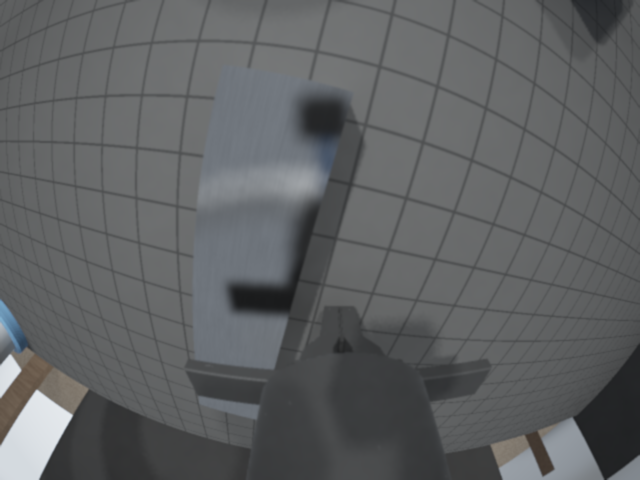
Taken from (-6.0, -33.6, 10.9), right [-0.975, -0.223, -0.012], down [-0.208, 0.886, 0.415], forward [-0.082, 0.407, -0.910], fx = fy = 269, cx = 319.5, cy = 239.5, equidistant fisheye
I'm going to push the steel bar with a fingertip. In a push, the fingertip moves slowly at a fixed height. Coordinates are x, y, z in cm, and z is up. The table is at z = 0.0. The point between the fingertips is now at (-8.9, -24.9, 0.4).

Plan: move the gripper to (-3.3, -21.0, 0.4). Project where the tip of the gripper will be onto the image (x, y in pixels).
(229, 345)

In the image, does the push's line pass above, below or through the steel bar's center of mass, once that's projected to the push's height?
Below it

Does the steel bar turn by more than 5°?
Yes.

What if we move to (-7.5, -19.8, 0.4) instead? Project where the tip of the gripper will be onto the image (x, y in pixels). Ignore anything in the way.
(295, 371)

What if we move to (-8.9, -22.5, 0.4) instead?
(327, 347)

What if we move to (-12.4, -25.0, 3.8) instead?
(417, 373)
